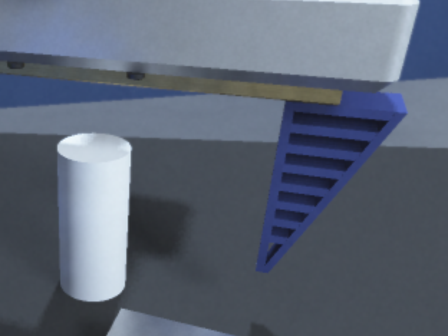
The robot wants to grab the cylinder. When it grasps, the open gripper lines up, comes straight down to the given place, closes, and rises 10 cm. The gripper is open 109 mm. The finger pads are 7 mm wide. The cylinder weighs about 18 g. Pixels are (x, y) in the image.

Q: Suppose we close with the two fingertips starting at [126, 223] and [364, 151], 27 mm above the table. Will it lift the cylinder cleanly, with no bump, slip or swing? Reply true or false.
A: false
